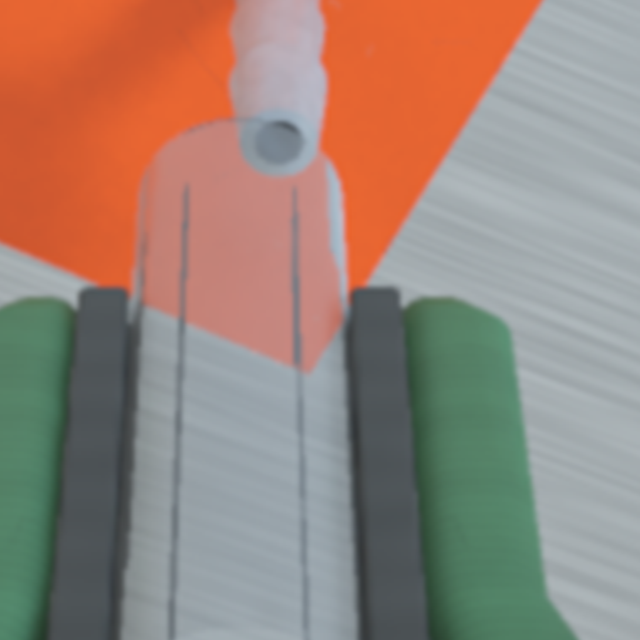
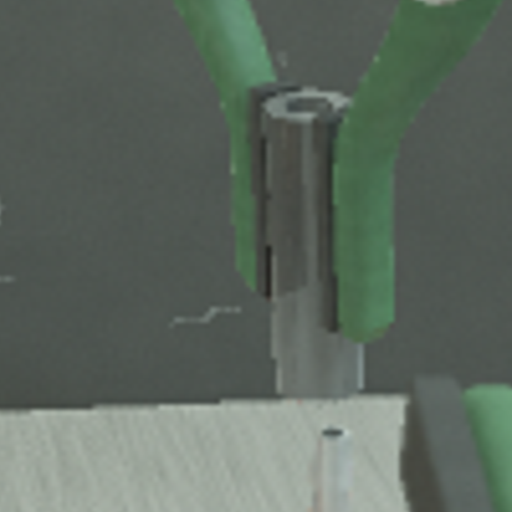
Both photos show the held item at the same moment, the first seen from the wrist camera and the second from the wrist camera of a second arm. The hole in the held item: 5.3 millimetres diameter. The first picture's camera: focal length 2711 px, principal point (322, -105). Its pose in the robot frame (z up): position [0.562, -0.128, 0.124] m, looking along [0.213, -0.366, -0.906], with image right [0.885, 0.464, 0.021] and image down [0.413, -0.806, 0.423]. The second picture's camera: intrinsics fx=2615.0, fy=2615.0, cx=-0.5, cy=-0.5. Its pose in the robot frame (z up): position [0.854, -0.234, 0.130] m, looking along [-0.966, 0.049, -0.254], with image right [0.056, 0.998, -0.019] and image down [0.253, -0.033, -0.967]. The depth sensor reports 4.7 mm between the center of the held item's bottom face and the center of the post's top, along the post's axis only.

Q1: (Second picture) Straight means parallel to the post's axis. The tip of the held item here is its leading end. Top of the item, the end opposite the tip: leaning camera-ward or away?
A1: Camera-ward

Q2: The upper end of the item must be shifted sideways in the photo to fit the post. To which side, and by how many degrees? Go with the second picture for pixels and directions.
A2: Right, 3°

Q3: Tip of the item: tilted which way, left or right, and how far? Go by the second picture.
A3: 3° to the right

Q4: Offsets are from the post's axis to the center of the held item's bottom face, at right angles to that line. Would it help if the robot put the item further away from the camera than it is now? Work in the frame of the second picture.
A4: No

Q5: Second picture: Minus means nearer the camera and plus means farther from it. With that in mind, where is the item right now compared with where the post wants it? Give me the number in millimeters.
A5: +1 mm
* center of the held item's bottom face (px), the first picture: (240, 199)
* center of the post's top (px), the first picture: (278, 142)
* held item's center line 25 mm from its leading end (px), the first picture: (238, 577)
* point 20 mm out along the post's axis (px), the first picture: (281, 388)
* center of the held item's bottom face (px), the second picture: (320, 387)
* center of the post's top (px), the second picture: (332, 433)
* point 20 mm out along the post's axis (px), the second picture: (334, 259)
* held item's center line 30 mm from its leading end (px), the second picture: (309, 128)
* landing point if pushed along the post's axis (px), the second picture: (319, 427)
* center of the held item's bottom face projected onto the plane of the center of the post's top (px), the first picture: (240, 148)

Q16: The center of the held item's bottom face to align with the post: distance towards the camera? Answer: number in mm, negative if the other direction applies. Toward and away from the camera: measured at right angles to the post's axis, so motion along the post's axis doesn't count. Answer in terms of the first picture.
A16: 0

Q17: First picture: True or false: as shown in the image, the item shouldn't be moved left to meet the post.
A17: True

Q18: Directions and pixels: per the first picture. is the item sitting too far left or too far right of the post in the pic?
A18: too far left

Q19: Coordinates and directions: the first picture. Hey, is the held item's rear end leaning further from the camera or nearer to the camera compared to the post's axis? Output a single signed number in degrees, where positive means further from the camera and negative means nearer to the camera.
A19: 4
